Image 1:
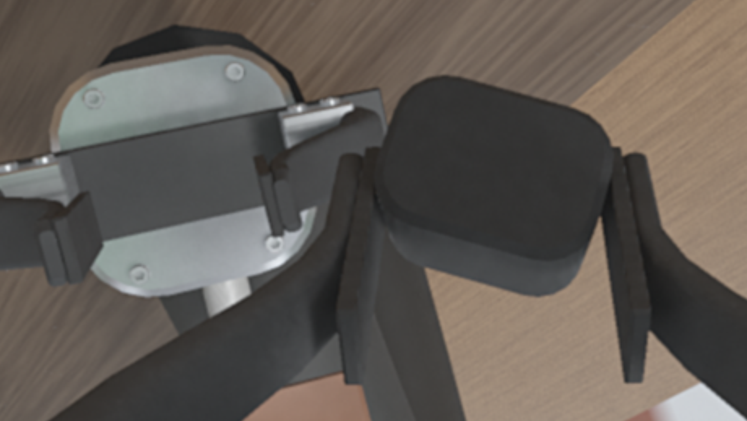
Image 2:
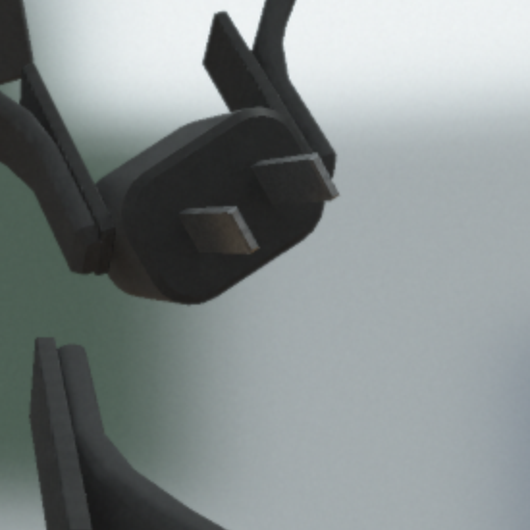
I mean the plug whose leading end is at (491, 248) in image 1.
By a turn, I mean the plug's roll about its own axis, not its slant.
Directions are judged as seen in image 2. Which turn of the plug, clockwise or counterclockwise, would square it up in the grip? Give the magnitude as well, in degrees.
clockwise, 16°
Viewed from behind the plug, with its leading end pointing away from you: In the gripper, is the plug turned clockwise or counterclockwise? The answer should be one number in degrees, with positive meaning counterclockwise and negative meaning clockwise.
-16
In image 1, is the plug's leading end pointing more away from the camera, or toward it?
away
